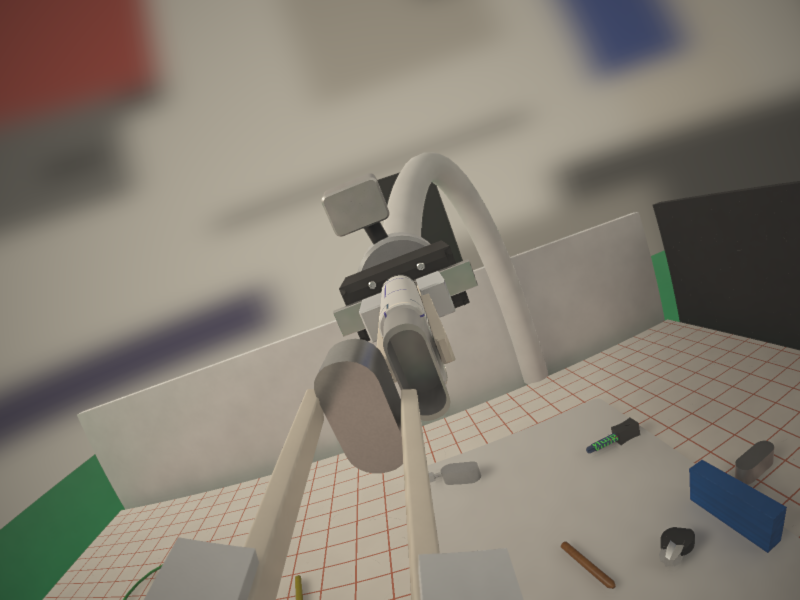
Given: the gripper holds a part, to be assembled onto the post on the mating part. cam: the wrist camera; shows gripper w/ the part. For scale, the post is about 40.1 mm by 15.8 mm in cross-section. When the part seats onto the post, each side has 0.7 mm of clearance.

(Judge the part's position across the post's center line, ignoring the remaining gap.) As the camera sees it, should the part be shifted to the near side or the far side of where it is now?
the near side
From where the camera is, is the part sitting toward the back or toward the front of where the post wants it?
back
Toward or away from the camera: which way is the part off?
Away from the camera
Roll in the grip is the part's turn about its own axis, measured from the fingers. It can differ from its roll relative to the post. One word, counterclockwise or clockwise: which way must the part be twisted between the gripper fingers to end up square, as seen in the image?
clockwise
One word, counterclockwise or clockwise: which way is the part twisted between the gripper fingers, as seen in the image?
counterclockwise
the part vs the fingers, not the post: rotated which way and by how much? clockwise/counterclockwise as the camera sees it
counterclockwise, 19°
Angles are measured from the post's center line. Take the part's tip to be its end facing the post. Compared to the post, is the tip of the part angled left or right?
Right.
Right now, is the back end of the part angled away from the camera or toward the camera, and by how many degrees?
Away from the camera, 6 degrees
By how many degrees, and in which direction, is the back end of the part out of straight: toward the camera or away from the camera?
6°, away from the camera
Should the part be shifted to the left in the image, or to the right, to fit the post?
It should be shifted to the right.
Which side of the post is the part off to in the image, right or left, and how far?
Left, 18 mm
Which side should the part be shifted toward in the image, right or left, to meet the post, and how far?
Right, 18 mm
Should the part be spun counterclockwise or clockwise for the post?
Counterclockwise
